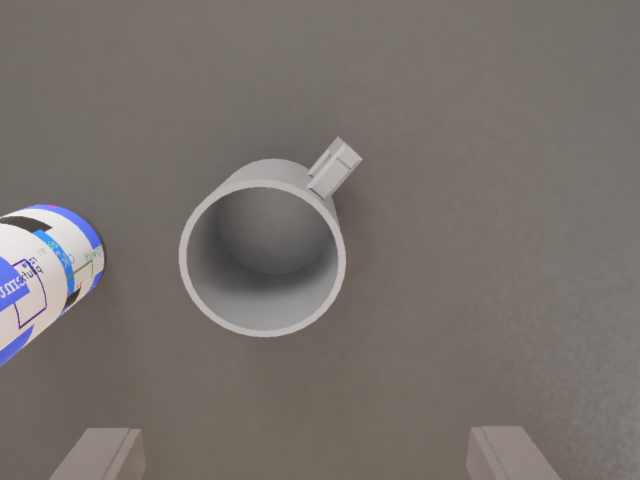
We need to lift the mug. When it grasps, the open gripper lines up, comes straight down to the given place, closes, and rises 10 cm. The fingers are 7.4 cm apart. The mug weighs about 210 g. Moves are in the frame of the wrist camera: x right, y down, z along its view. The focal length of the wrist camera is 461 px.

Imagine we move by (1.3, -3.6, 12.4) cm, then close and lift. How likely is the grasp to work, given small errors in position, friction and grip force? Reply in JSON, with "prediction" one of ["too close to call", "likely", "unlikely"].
{"prediction": "likely"}

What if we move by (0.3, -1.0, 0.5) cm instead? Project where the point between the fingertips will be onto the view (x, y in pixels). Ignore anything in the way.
(321, 393)

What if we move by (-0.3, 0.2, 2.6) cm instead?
(300, 412)

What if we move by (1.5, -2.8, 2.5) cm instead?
(364, 307)

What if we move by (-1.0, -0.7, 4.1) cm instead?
(279, 367)
